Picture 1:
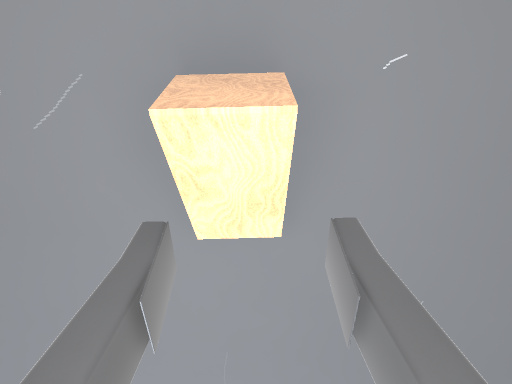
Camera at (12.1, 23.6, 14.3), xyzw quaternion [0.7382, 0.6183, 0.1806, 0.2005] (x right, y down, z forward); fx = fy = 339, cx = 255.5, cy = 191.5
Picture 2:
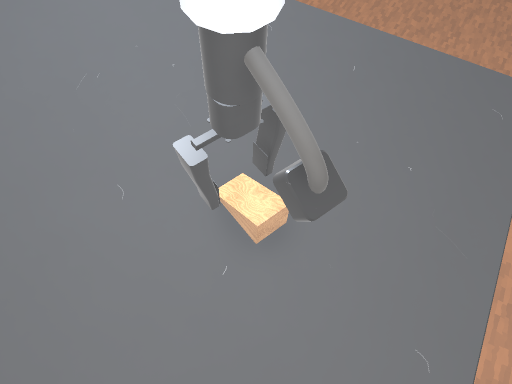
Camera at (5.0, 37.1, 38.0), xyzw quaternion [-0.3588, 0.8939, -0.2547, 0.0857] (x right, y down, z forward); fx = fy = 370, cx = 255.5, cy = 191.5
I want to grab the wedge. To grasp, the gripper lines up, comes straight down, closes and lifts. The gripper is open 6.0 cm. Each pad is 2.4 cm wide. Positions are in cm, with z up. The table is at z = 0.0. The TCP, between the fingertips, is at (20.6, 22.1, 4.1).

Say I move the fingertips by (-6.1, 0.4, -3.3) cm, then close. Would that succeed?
Yes

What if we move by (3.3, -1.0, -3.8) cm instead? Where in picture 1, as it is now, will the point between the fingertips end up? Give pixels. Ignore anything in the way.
(242, 247)

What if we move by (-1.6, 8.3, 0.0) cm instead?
(476, 176)

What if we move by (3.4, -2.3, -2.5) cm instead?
(217, 269)

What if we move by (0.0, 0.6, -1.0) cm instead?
(264, 226)
